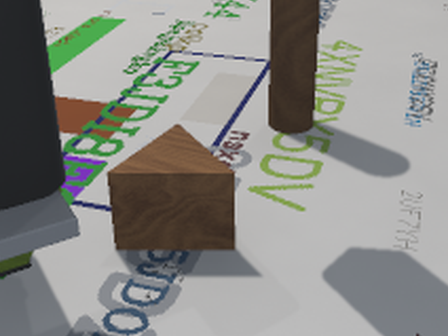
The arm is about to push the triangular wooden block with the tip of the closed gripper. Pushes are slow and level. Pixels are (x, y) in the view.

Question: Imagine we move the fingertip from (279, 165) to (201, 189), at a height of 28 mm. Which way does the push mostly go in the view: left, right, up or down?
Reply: left

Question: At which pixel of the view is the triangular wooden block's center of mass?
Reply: (175, 193)

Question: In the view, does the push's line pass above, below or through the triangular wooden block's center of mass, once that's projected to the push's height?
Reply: Below it

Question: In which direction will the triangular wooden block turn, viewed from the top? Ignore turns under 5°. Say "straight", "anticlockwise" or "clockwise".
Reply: clockwise
